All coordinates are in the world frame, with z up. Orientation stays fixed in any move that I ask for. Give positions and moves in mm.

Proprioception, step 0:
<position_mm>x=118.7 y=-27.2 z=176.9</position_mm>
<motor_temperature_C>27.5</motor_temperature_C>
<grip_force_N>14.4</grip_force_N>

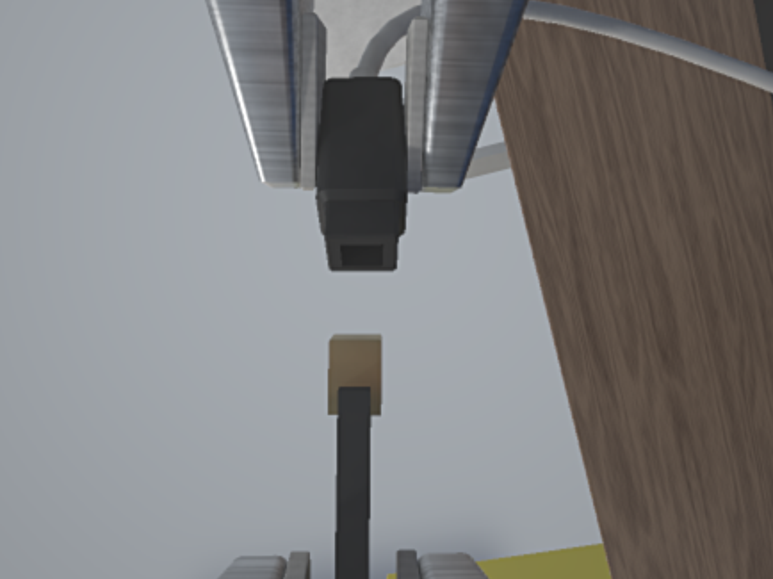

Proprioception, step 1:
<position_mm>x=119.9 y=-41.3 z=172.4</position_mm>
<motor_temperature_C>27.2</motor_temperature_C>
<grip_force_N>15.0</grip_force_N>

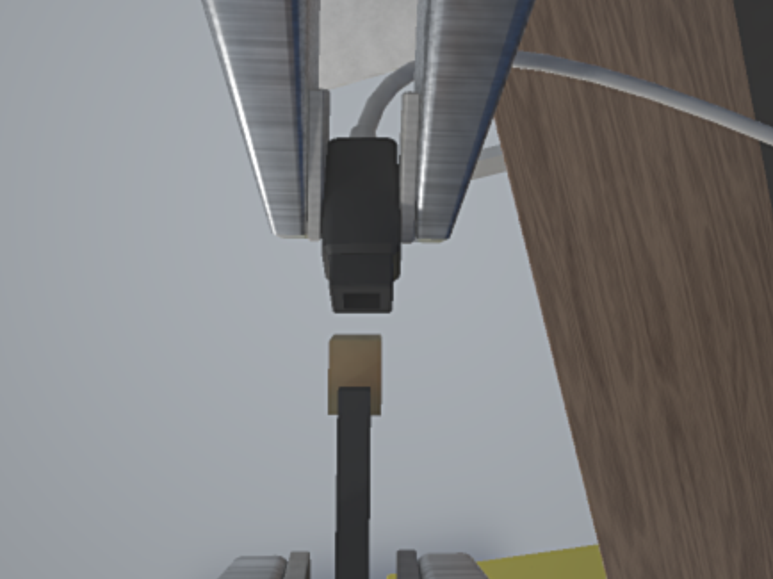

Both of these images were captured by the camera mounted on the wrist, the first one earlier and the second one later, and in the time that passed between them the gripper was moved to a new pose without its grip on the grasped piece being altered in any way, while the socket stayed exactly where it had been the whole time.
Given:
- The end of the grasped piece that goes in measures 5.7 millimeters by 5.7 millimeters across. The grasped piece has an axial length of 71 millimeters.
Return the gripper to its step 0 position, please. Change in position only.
x=-1.2 y=14.1 z=4.5
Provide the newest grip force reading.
15.0 N
